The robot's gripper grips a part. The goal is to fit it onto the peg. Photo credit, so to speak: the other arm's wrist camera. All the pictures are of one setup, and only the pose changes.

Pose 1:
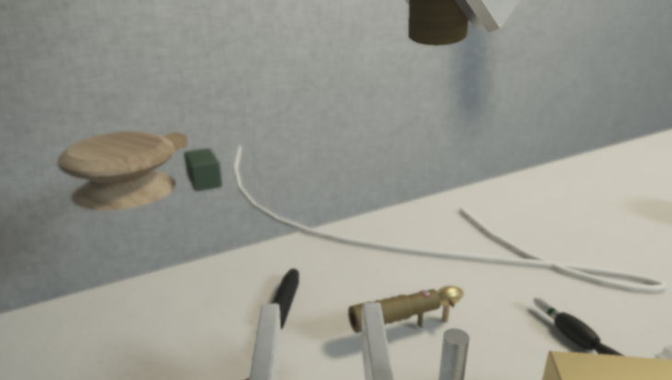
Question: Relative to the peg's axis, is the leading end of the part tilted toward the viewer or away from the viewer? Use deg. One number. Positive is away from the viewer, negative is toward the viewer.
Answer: +11
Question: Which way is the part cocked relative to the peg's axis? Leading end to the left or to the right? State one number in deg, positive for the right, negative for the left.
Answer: 0
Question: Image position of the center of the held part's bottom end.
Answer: (437, 36)
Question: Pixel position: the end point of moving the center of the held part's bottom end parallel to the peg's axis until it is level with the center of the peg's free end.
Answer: (416, 319)
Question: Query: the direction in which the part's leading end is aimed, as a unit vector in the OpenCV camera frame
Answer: [0.07, 0.79, 0.60]

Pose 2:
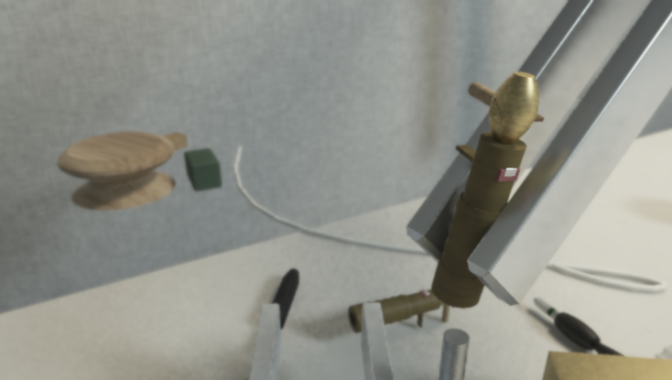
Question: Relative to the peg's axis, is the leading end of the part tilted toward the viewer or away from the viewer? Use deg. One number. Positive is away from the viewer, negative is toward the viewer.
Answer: +1
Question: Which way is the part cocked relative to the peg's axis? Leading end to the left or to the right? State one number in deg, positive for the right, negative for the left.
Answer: -9
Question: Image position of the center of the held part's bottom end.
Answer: (455, 293)
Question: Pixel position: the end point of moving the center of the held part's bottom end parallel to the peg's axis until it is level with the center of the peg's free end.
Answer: (450, 336)
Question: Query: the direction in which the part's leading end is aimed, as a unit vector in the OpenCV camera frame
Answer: [-0.12, 0.86, 0.50]

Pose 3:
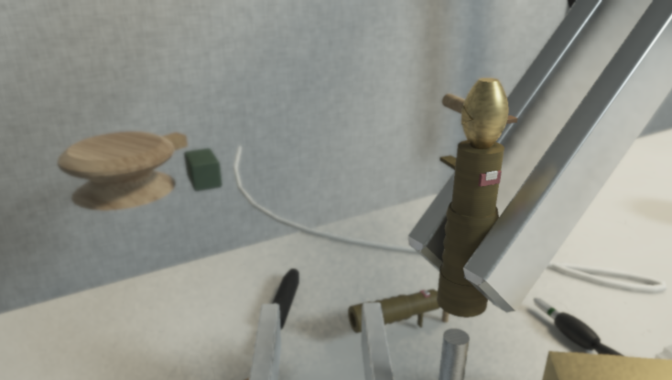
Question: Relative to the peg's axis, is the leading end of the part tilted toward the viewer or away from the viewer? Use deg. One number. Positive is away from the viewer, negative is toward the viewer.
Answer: 0
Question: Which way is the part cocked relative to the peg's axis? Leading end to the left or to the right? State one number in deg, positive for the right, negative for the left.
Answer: 0
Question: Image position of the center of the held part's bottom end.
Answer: (461, 303)
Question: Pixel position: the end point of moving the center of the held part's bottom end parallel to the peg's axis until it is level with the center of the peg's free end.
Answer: (457, 340)
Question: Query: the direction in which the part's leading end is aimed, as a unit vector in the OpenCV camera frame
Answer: [0.02, 0.89, 0.45]

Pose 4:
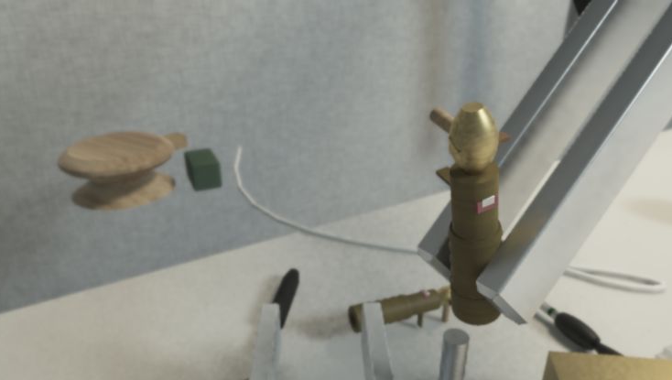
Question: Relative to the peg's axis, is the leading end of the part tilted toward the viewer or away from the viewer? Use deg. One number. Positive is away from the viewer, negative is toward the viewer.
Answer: +13
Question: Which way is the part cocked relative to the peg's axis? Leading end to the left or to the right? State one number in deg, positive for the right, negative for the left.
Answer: +6
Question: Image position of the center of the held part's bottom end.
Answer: (476, 307)
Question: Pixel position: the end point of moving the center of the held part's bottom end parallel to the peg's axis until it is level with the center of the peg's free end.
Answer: (471, 341)
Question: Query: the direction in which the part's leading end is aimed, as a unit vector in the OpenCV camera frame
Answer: [0.19, 0.78, 0.60]
